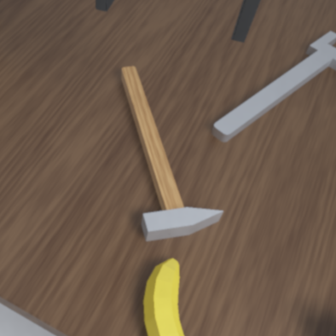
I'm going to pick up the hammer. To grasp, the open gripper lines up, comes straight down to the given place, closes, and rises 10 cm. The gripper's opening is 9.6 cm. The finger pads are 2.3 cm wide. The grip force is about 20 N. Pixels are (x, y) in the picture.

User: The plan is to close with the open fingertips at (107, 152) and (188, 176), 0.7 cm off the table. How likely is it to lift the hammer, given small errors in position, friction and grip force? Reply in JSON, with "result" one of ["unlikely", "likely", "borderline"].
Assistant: {"result": "likely"}
